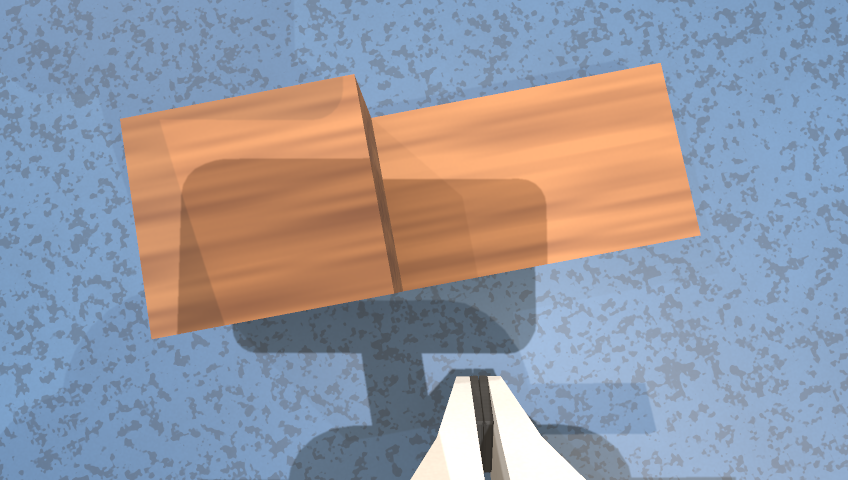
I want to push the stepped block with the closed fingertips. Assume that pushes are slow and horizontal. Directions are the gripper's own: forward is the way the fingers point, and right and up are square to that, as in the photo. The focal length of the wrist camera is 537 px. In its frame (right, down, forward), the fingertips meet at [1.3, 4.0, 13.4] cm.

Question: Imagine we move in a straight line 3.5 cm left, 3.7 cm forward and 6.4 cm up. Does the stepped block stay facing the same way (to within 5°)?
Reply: No
